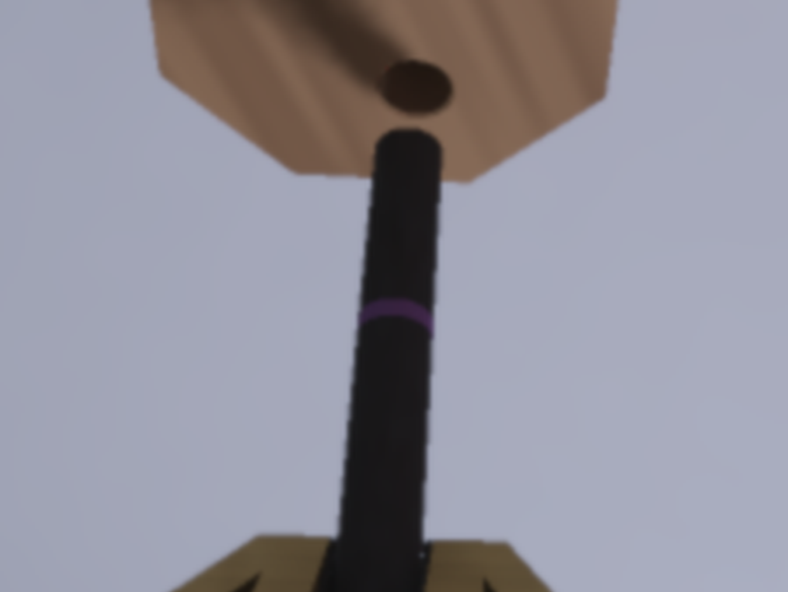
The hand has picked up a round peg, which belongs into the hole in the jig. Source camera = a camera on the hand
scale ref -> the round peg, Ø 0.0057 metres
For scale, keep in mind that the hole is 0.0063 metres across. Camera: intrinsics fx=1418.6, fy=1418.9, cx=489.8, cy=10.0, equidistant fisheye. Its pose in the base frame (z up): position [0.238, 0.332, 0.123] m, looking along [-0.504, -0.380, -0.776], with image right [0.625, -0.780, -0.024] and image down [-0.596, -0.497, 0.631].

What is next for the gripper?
Move the round peg 0.7 mm closer to the camera. Then guide it straight in.
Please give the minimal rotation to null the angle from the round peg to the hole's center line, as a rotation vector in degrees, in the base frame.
[0, 0, 0]
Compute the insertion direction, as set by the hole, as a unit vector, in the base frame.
[0.00, 0.00, -1.00]
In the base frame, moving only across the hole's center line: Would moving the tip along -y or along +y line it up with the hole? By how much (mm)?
0.3 mm +y
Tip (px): (408,151)
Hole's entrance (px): (415,89)
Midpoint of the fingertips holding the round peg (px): (383,568)
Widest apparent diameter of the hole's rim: 73 px
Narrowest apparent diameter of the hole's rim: 54 px
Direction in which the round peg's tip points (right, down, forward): [0.01, -0.63, 0.78]
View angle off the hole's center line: 43°
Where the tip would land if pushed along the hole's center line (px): (414,95)
